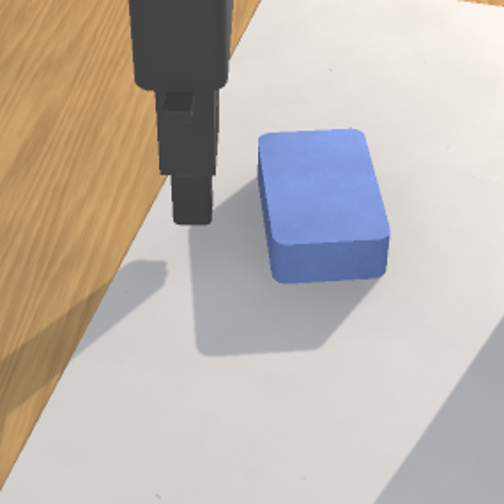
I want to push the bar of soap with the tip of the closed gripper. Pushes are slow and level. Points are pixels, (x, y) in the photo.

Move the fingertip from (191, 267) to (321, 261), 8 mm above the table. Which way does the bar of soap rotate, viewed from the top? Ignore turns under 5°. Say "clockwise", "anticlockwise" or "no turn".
anticlockwise
